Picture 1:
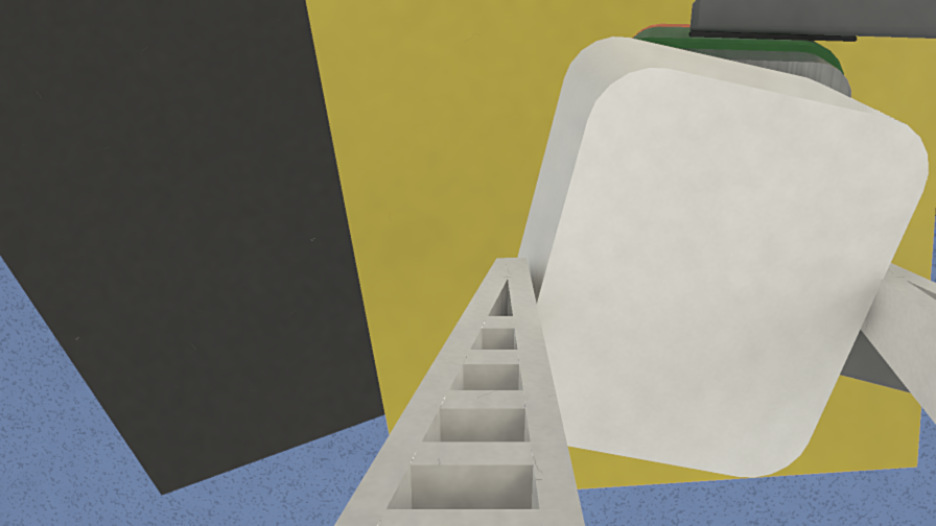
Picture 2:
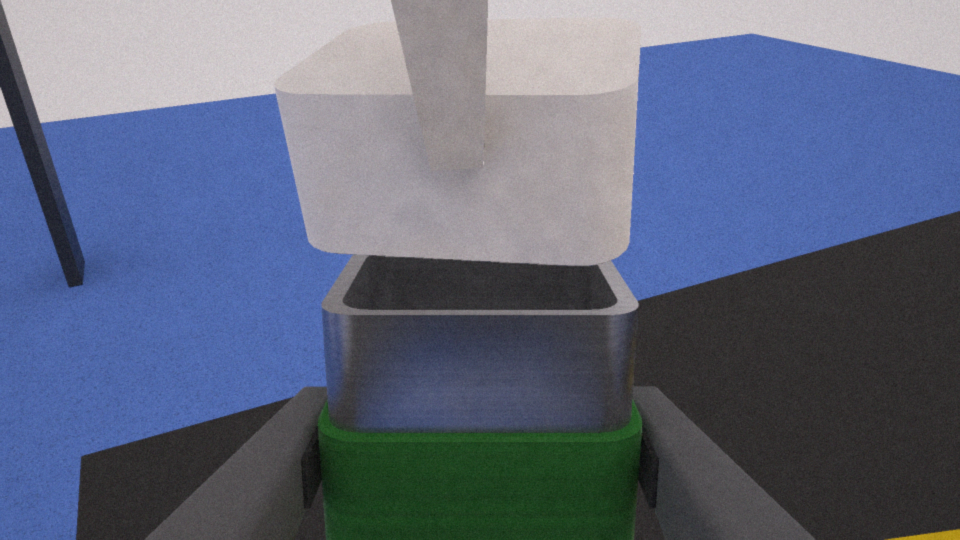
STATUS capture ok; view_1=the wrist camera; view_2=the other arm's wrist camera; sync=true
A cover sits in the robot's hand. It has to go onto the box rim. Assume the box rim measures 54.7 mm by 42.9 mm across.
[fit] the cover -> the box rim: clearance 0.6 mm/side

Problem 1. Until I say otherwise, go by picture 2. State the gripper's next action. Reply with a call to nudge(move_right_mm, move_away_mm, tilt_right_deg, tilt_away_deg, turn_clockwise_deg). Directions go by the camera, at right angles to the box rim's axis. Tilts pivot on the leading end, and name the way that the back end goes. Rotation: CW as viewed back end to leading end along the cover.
nudge(0.1, -8.2, 4, 15, -12)
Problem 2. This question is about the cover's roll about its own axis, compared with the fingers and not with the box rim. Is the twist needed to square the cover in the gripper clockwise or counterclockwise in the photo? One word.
counterclockwise
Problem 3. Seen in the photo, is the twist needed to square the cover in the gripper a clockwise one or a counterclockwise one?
It's a counterclockwise twist.
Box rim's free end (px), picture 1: [710, 207]
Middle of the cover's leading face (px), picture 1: [663, 224]
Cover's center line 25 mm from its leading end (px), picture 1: [700, 282]
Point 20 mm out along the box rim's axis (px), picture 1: [711, 238]
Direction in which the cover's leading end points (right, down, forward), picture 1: [0.00, -0.39, 0.92]
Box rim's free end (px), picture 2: [480, 276]
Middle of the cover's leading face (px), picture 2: [479, 198]
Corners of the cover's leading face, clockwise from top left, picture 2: [377, 149], [634, 154], [627, 269], [292, 252]
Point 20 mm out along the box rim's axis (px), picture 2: [480, 173]
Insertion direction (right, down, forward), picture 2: [0.00, 0.96, 0.29]
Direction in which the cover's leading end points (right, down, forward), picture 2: [0.06, 0.85, 0.53]
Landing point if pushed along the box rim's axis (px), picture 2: [479, 264]
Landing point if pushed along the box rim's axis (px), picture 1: [666, 204]
